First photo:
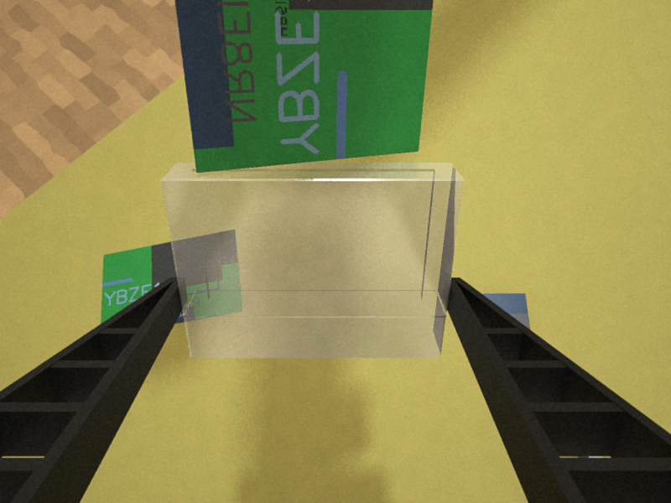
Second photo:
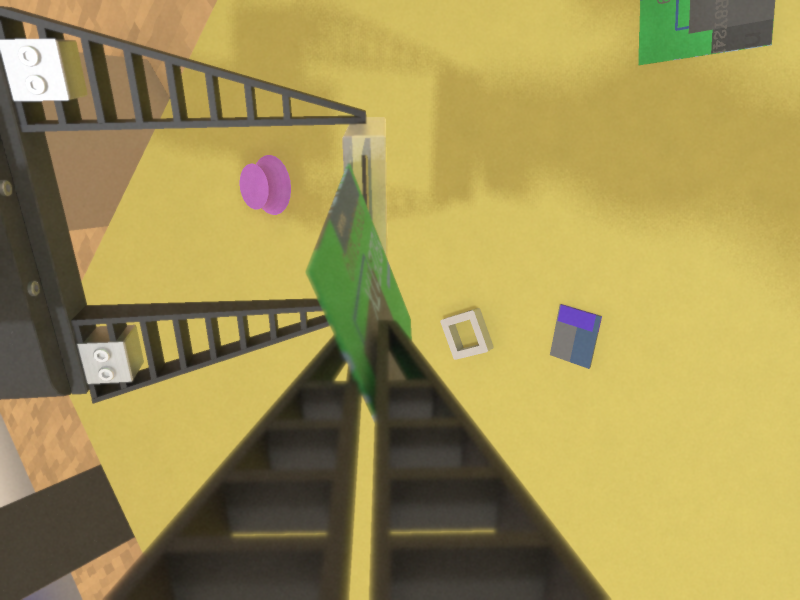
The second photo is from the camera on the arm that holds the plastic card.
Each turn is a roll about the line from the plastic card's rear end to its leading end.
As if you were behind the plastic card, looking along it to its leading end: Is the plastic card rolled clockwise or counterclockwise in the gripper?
Counterclockwise
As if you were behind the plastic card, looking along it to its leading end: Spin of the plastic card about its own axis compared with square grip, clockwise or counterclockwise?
Counterclockwise
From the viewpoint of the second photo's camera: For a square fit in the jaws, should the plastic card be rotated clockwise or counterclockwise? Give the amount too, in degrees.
Clockwise, 20°
